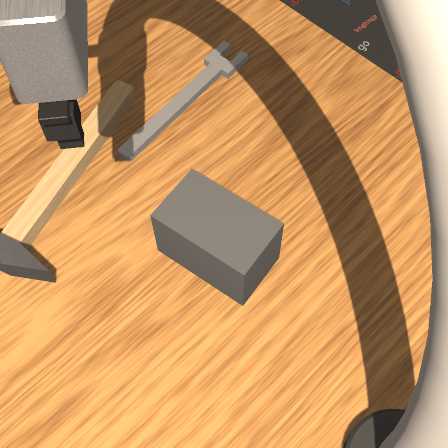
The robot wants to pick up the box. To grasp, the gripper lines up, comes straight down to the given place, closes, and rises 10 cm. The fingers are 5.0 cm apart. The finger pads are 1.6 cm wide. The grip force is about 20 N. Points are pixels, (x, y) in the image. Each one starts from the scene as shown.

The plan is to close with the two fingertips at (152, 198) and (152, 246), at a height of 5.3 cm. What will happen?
It slips out as the fingers close.

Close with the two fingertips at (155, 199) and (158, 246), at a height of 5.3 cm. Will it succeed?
No
